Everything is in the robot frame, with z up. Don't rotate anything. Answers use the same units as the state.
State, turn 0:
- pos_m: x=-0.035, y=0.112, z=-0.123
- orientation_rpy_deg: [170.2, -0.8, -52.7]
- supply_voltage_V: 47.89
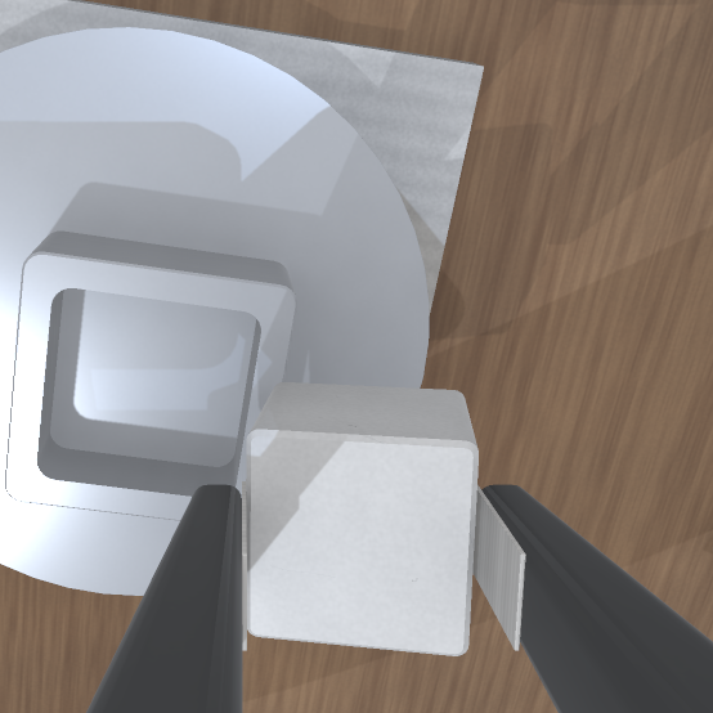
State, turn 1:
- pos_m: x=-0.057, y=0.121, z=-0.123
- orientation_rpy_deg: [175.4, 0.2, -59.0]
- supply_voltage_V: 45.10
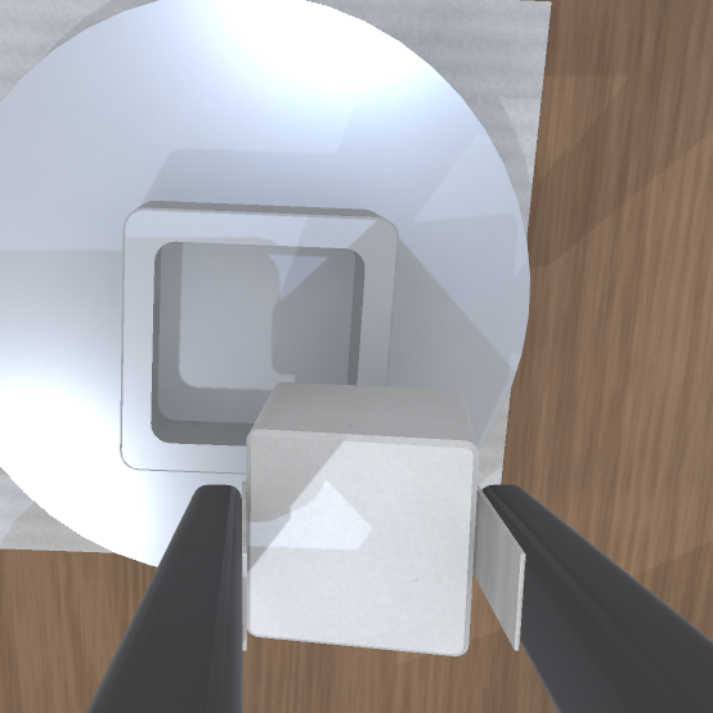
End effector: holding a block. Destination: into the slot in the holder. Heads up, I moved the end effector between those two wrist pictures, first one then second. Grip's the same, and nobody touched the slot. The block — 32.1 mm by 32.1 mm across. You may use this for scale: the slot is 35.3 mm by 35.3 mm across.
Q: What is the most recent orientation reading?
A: [175.4, 0.2, -59.0]
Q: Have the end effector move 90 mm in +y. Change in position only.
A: x=0.000, y=0.090, z=0.000
